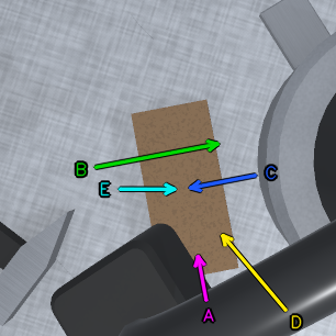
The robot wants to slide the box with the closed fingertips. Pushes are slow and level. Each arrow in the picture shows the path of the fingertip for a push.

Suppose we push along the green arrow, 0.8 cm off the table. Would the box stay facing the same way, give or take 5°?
No.
